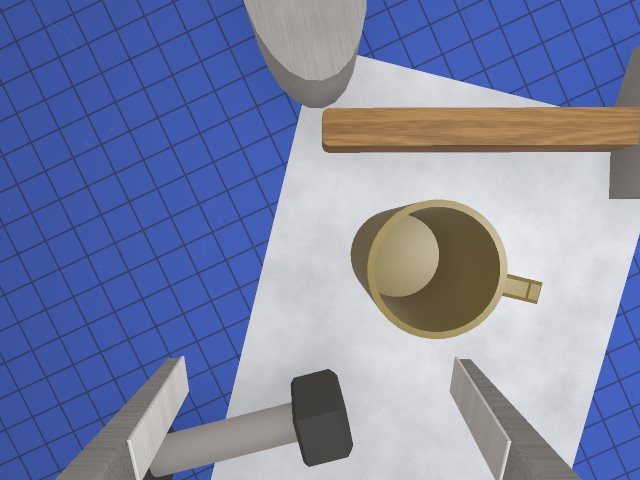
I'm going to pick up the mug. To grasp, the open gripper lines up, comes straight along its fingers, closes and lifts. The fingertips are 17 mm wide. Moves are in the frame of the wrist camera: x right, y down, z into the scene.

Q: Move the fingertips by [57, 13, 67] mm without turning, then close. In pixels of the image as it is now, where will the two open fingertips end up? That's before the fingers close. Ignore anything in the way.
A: [324, 349] and [498, 349]

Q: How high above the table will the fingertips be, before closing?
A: 44 mm

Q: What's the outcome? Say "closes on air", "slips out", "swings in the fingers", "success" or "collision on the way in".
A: closes on air

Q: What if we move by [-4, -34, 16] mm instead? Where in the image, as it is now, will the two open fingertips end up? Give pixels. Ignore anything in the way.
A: [193, 285] and [429, 285]

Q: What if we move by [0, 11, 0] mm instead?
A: [186, 399] and [451, 400]

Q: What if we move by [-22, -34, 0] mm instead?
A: [133, 289] and [398, 290]

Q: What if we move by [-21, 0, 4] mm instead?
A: [140, 368] and [397, 369]
